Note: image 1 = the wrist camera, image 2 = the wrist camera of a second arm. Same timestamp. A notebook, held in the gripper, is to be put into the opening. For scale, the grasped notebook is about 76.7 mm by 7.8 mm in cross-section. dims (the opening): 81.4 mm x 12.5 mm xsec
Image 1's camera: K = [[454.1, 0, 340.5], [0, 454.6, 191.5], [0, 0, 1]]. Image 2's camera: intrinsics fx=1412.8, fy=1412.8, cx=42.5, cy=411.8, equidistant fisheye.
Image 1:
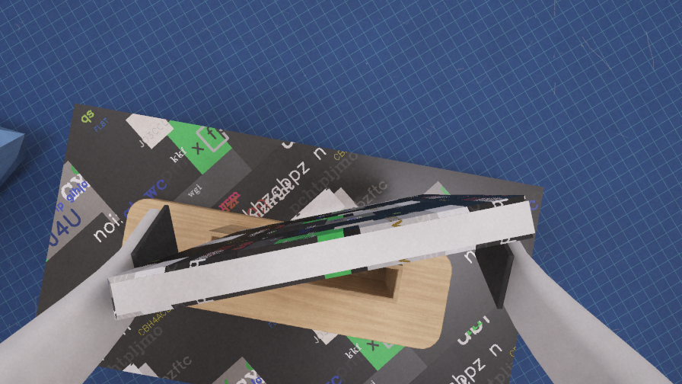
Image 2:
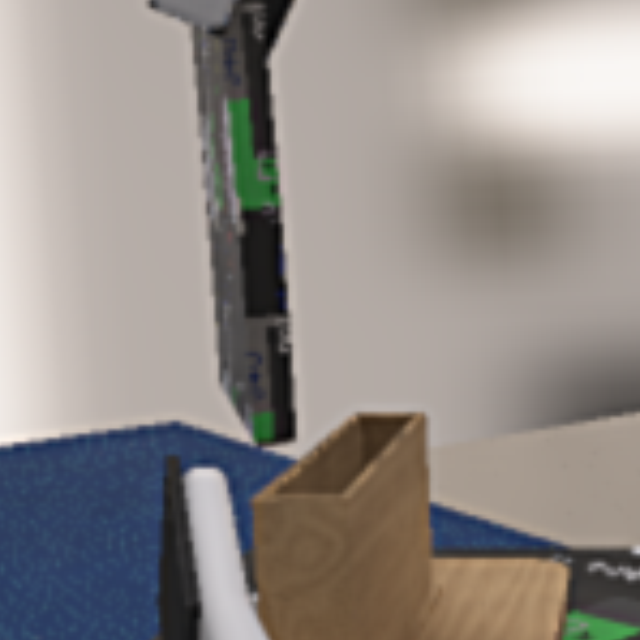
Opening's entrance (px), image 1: (302, 267)
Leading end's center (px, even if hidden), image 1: (333, 221)
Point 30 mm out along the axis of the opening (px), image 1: (294, 280)
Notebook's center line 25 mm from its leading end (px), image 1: (331, 225)
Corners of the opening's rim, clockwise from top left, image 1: (211, 236), (398, 269), (392, 298), (206, 264)
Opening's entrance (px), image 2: (351, 449)
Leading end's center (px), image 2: (254, 414)
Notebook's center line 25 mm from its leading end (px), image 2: (245, 292)
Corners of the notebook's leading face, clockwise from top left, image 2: (225, 390), (250, 388), (291, 444), (259, 447)
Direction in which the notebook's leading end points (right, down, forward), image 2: [0.09, 0.99, 0.14]
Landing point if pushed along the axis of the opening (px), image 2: (255, 441)
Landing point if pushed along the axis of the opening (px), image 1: (333, 220)
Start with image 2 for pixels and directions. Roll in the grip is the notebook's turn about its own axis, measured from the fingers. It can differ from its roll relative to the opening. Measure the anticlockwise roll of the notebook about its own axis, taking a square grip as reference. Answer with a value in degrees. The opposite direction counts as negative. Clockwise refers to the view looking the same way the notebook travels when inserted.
11
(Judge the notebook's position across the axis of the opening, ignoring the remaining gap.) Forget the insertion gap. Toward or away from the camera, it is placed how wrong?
Too far away from the camera
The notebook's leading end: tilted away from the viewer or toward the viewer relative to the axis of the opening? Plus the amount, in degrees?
0 degrees
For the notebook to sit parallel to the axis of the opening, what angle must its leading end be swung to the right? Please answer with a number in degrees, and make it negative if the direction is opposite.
0
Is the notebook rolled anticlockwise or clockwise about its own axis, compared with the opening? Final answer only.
Anticlockwise
